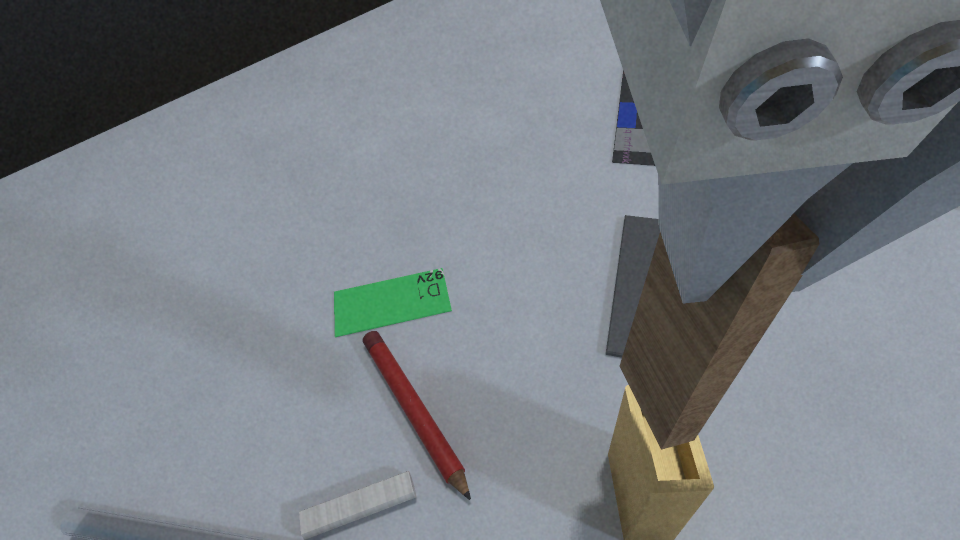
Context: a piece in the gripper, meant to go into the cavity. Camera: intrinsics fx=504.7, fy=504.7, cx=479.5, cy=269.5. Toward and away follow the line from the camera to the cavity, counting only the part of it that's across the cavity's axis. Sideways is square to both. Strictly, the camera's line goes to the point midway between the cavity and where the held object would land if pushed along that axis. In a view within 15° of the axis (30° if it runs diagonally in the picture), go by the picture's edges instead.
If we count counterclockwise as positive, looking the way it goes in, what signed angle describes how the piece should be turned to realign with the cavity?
-13°

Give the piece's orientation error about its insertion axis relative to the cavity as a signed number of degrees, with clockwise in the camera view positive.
-13°

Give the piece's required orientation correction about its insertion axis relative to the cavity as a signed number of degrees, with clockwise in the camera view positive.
13°

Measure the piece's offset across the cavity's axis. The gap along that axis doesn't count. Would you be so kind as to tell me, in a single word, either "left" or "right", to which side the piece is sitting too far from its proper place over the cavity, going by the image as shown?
left

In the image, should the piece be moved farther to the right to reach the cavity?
Yes

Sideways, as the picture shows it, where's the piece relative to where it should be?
Too far left

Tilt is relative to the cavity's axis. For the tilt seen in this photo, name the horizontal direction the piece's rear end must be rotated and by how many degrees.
Left, 2°

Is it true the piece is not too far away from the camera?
Yes

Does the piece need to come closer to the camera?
No.

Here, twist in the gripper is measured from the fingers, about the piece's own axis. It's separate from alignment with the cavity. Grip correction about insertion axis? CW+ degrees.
+11°

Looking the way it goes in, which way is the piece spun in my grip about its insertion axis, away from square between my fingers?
Counterclockwise

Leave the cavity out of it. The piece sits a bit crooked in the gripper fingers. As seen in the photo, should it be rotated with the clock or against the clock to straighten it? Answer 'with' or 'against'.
with
